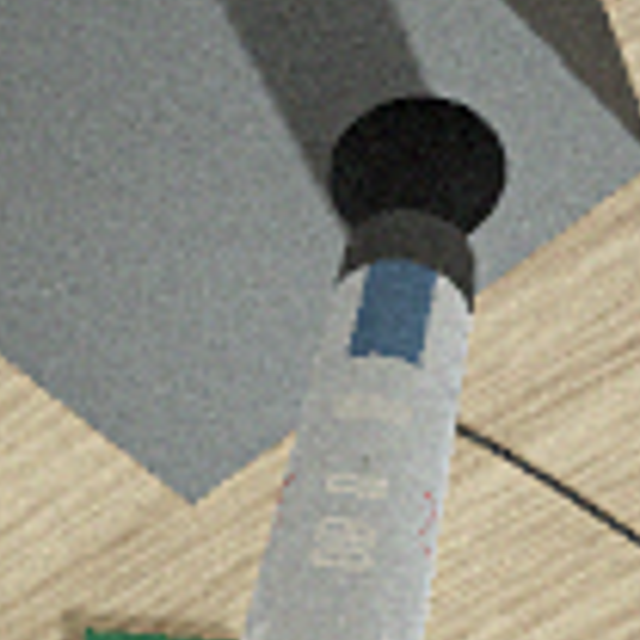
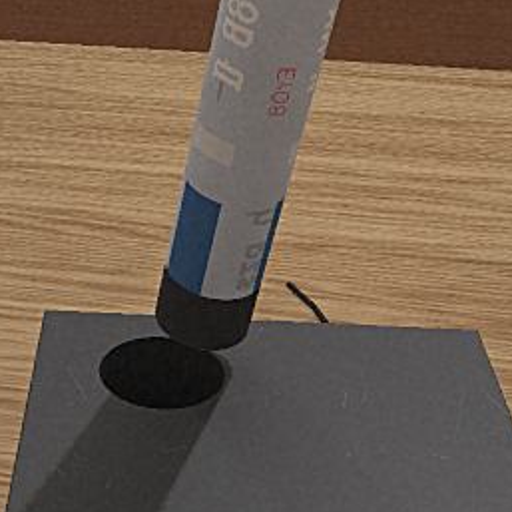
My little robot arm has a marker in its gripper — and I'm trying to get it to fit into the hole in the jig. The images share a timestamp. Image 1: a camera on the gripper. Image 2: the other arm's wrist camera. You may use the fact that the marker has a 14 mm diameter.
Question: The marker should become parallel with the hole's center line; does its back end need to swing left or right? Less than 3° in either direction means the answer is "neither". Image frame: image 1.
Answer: right

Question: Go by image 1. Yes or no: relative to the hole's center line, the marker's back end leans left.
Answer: yes

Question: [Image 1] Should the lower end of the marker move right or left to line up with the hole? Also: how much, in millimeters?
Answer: right, 1.8 mm

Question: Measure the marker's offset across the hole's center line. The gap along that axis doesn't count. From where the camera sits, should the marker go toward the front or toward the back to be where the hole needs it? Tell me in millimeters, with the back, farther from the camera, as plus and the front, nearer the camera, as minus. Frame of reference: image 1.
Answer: -6.9 mm

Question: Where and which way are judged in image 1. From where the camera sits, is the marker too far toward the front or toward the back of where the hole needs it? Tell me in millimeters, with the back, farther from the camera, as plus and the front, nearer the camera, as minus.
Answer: +6.9 mm
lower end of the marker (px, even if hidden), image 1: (410, 263)
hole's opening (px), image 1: (417, 175)
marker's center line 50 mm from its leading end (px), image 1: (340, 600)
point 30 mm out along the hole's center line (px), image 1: (439, 345)
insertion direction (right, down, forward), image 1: [0.00, -0.58, 0.82]
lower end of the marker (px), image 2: (200, 324)
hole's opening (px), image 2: (161, 371)
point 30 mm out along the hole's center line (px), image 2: (169, 189)
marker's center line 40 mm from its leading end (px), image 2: (258, 86)
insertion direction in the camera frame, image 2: [0.01, 0.87, 0.48]
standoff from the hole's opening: 5.6 mm
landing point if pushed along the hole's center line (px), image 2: (198, 355)
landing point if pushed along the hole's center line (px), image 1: (407, 233)
